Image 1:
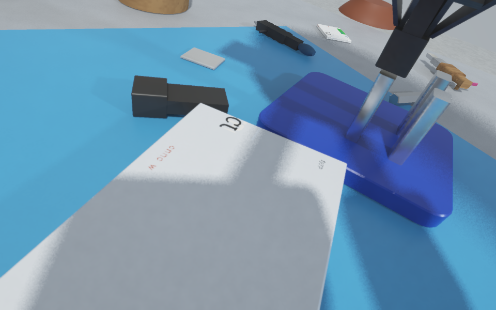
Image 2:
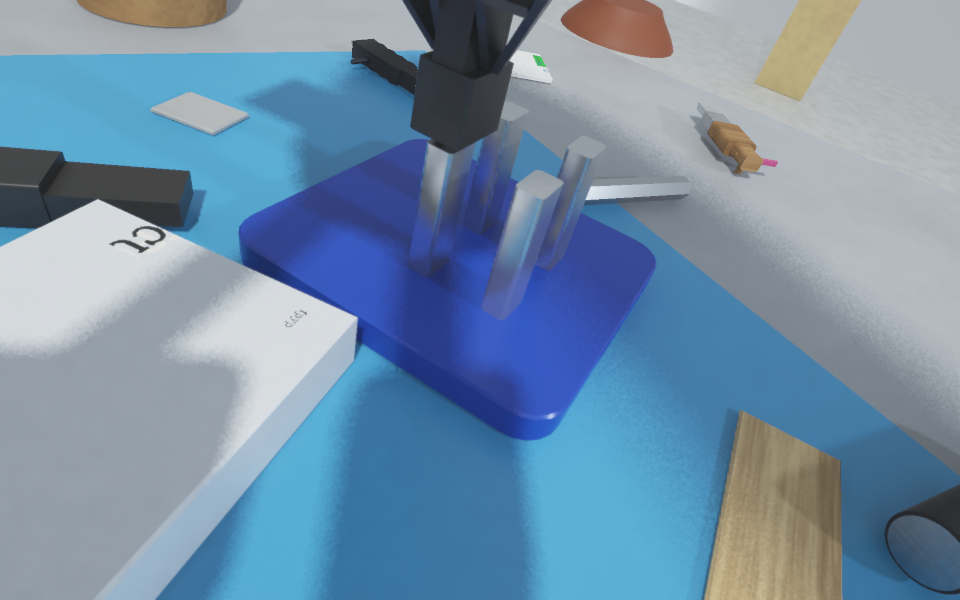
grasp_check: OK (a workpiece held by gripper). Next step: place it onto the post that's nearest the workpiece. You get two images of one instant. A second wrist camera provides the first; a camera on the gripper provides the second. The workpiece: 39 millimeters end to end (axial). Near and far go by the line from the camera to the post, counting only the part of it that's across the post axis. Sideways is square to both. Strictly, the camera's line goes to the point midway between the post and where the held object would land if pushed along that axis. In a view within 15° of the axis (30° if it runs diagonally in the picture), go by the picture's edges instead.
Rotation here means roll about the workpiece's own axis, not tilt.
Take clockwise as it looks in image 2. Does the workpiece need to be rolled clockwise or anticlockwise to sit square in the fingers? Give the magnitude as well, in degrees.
Anticlockwise, 5°
